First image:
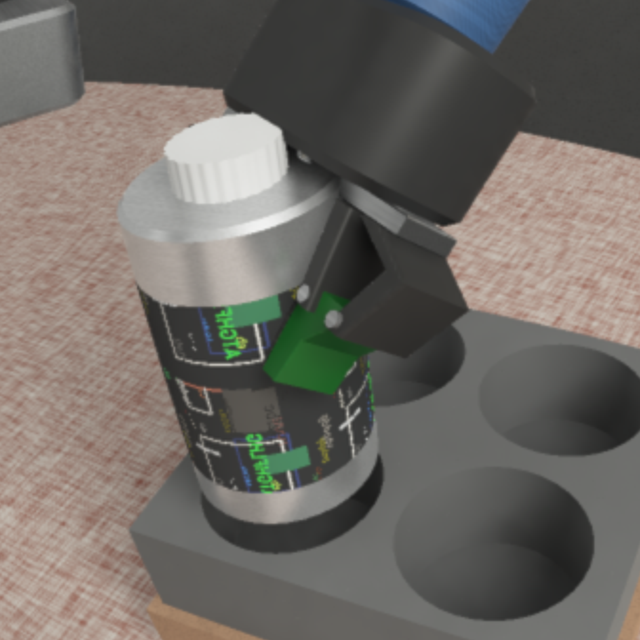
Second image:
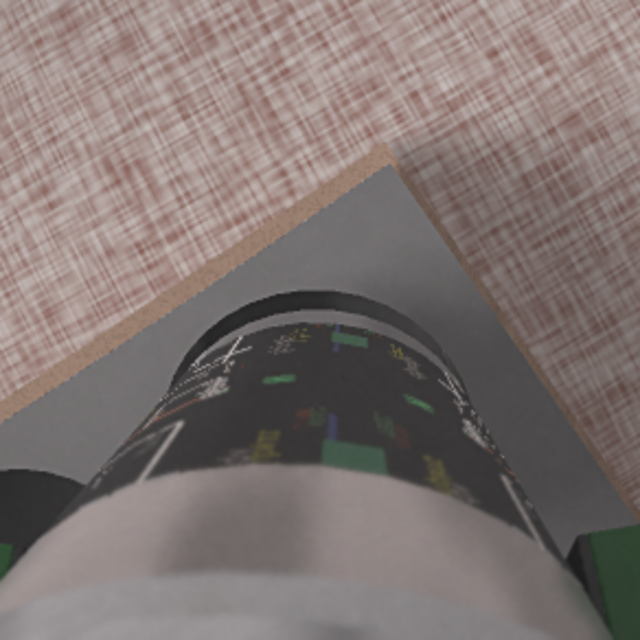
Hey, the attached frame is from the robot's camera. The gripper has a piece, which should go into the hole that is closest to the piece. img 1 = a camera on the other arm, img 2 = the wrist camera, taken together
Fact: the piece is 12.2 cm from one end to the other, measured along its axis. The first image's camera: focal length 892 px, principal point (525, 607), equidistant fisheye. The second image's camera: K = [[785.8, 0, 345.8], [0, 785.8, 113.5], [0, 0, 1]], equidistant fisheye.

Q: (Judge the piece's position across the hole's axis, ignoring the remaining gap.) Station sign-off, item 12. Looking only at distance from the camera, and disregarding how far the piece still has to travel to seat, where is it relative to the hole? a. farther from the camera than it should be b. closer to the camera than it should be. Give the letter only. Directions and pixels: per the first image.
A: a

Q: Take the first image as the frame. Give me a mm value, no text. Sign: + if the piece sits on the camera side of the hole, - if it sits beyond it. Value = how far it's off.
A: -1

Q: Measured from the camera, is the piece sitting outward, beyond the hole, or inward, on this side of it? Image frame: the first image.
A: Outward
